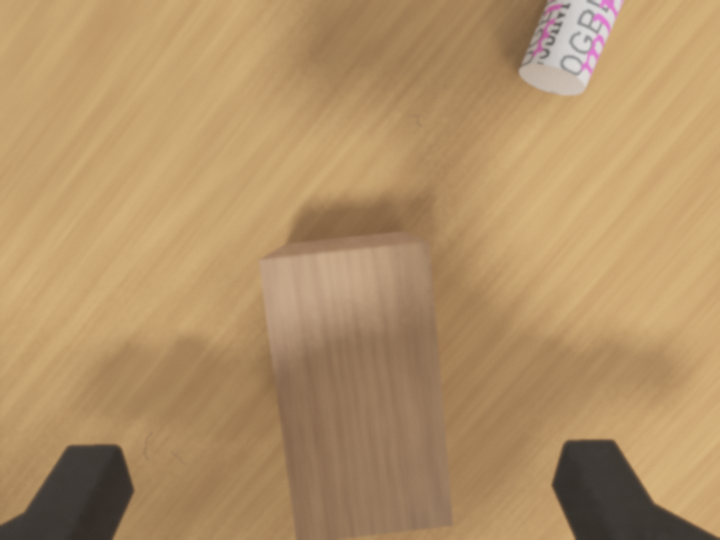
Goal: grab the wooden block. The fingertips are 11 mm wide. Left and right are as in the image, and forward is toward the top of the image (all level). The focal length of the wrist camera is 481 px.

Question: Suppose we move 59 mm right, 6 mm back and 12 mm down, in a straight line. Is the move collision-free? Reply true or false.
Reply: false

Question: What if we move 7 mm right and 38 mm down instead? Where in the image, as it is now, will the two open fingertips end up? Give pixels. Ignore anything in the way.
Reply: (217, 393) and (522, 391)
